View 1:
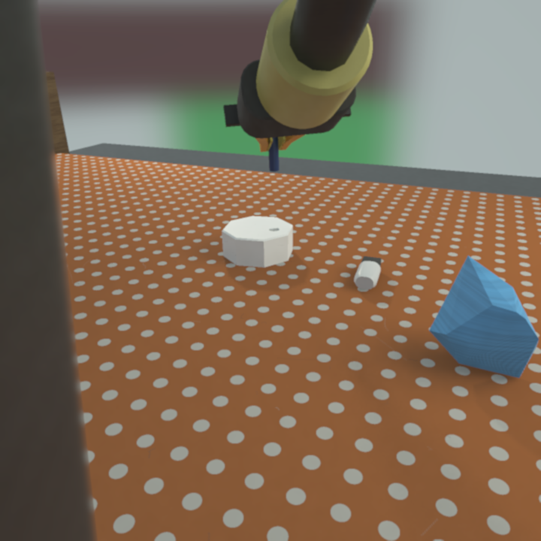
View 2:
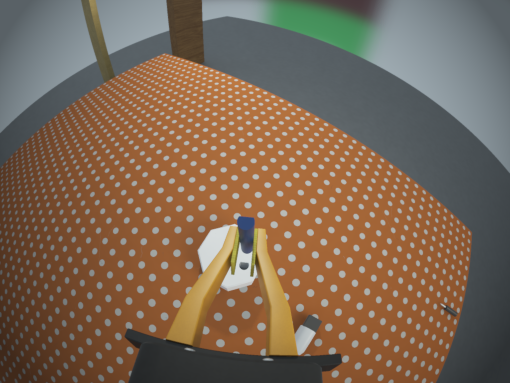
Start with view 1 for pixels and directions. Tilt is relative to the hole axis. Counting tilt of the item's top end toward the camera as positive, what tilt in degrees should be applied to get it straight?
-5°
